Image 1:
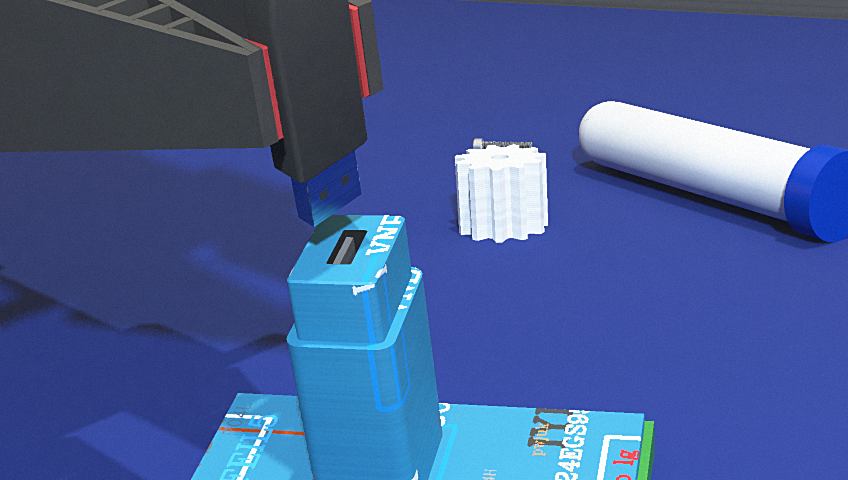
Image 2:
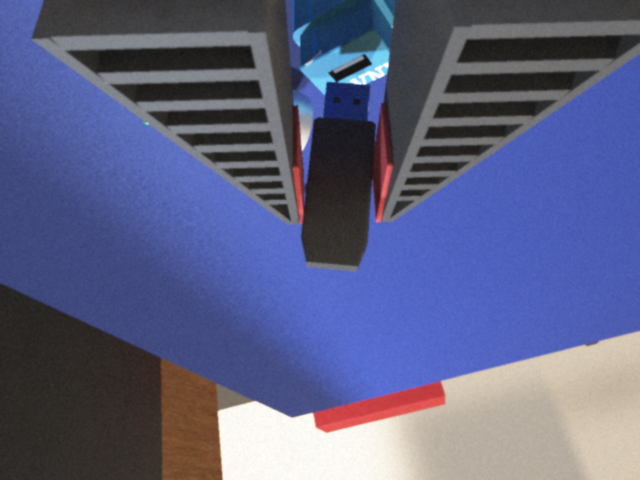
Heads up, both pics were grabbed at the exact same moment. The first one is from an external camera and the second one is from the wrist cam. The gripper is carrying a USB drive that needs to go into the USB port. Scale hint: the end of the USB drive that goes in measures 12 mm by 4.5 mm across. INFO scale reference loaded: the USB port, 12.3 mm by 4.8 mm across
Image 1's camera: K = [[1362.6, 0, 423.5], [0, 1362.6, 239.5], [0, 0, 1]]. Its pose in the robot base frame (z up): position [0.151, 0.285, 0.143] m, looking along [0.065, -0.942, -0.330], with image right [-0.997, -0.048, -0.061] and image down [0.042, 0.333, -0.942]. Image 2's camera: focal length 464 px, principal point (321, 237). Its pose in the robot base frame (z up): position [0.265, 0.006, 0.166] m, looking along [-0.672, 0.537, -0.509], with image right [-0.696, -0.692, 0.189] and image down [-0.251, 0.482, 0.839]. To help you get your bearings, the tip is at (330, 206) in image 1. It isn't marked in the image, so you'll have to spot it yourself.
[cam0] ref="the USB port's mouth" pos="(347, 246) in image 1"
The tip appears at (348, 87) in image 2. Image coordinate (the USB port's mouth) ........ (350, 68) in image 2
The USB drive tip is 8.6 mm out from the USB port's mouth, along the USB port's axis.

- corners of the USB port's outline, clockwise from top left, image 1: (343, 229), (367, 230), (350, 264), (325, 264)
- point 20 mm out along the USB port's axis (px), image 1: (332, 150)
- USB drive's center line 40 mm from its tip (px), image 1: (298, 19)
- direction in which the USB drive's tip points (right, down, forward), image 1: [0.08, 0.74, 0.66]
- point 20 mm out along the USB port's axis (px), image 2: (353, 124)
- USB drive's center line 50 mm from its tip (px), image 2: (332, 264)
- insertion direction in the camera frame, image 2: [-0.03, -0.91, 0.42]
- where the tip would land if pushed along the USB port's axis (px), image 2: (346, 63)
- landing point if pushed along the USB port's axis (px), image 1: (336, 246)
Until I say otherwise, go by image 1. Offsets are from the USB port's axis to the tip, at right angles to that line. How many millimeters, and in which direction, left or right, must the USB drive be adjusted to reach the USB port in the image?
2 mm, right
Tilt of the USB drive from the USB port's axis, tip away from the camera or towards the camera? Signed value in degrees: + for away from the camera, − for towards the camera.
11
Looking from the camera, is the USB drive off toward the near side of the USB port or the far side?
Far side
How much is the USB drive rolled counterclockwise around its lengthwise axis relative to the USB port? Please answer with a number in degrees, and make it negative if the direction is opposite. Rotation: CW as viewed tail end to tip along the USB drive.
-33
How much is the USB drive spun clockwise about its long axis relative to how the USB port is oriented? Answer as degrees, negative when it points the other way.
33
